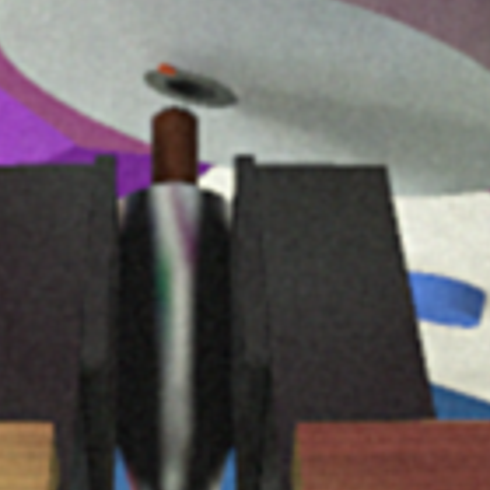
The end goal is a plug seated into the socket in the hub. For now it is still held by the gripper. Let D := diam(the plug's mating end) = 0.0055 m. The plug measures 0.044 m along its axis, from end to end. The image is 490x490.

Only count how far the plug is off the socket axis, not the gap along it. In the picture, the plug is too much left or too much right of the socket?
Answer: Too much left
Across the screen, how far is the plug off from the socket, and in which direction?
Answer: 1.0 mm to the left
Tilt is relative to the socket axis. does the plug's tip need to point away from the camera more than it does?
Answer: no
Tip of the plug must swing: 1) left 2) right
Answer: 2
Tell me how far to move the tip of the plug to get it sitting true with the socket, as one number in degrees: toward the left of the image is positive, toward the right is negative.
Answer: -14°
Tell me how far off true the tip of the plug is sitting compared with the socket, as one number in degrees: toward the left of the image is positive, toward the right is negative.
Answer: 14°
